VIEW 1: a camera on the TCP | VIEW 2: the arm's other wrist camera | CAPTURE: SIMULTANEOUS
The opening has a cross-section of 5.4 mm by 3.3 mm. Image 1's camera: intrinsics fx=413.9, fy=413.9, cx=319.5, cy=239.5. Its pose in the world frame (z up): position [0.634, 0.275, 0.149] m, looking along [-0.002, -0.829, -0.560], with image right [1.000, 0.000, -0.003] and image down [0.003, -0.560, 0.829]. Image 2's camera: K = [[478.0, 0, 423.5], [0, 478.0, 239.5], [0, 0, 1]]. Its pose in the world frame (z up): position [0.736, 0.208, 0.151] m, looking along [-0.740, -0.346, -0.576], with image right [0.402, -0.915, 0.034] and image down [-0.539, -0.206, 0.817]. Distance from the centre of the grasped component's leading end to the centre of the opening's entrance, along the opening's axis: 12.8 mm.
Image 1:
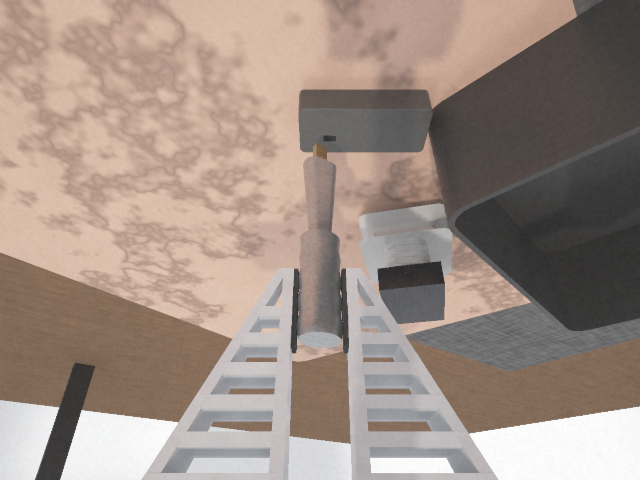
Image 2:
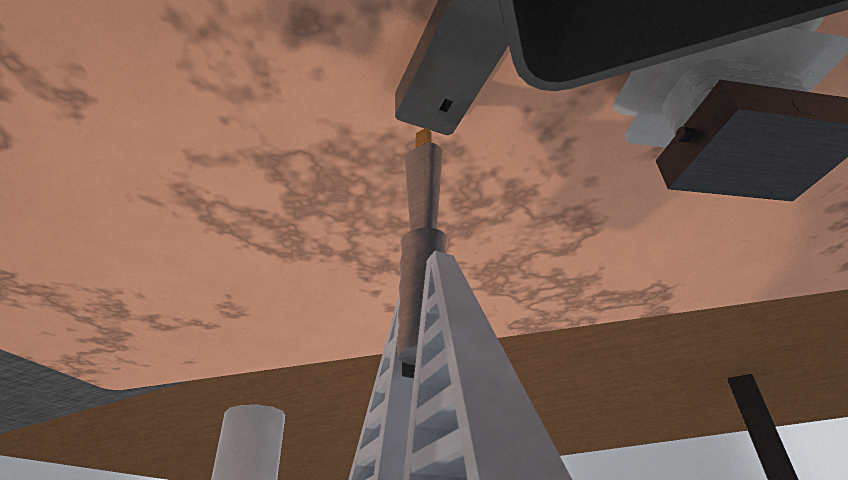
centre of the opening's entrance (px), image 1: [329, 138]
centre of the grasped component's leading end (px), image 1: [319, 146]
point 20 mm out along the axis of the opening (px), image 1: [330, 172]
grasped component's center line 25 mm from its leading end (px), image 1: [319, 192]
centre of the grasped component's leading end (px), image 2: [423, 132]
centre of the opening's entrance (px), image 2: [445, 105]
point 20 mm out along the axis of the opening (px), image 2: [449, 144]
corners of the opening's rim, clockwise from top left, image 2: [445, 98], [453, 101], [446, 112], [438, 109]
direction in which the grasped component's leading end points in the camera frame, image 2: [0.00, -0.81, 0.59]
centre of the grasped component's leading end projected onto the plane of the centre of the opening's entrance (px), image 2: [422, 108]
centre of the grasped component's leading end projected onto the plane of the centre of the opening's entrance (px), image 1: [320, 125]
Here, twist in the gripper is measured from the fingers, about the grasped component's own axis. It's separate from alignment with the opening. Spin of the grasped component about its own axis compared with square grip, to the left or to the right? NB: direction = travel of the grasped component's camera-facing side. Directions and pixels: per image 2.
right
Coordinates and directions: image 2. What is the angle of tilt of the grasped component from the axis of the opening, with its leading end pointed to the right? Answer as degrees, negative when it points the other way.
1.9
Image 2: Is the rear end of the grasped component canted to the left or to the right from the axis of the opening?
left
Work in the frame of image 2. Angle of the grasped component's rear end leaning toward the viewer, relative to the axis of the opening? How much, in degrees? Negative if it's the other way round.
1.2
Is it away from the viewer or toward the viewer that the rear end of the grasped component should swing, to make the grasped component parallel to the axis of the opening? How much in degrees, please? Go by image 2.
1.2 degrees away
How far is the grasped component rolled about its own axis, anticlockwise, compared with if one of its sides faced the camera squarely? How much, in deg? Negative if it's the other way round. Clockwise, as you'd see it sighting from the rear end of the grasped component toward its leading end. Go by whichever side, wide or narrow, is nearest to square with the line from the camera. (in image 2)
35.1
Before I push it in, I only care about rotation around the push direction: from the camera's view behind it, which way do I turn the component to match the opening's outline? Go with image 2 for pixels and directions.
Counterclockwise
